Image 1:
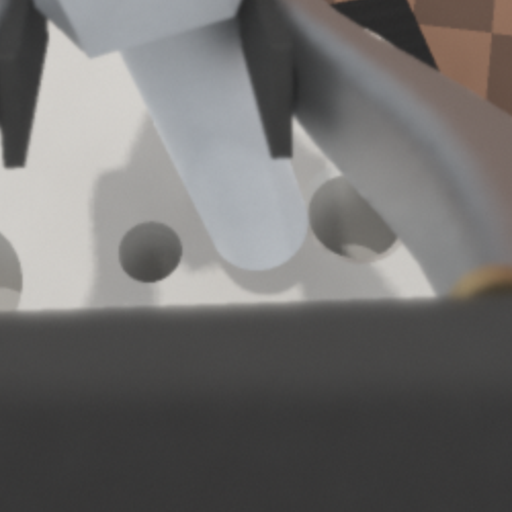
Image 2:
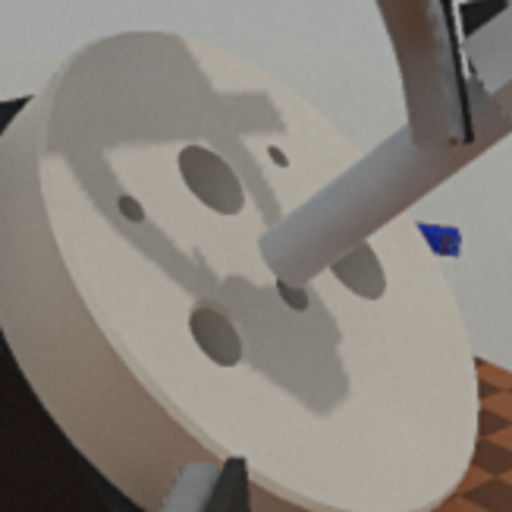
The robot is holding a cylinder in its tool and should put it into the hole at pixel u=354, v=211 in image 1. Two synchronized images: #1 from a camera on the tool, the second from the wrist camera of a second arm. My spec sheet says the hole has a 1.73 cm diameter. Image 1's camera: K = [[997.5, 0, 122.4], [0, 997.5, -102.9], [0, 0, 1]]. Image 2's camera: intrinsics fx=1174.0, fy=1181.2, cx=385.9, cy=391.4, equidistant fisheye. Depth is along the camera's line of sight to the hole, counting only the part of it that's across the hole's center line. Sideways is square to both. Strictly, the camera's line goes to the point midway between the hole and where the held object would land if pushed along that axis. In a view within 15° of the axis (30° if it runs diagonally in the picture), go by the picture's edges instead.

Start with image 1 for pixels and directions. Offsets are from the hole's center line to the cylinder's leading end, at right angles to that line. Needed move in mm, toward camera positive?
-11 mm

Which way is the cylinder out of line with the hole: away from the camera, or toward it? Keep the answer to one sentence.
It is out of line toward the camera.

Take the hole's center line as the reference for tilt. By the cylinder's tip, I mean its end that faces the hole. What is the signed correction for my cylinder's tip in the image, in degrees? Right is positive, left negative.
-8.3°

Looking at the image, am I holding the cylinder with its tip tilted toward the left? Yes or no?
No

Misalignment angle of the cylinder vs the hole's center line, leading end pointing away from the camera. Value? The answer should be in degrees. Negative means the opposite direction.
1.0

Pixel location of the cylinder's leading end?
(258, 222)

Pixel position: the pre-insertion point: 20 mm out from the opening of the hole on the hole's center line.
(356, 153)

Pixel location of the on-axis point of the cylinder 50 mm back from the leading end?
(186, 51)

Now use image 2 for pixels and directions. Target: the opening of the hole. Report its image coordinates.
(220, 334)

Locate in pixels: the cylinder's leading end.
(280, 261)

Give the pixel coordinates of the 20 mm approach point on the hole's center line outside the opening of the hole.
(272, 291)

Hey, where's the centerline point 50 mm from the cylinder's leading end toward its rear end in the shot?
(432, 146)

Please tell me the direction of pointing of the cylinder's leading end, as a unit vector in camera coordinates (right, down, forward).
[-0.77, 0.51, 0.39]

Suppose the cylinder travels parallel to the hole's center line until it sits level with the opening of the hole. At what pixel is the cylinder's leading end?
(243, 292)

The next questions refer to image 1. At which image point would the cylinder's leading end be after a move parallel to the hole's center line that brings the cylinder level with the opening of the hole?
(262, 263)

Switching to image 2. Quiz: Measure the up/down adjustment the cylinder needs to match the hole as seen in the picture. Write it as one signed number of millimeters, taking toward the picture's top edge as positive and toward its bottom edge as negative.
-4 mm

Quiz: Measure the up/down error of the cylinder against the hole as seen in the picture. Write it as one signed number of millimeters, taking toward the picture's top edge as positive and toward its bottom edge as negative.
+4 mm
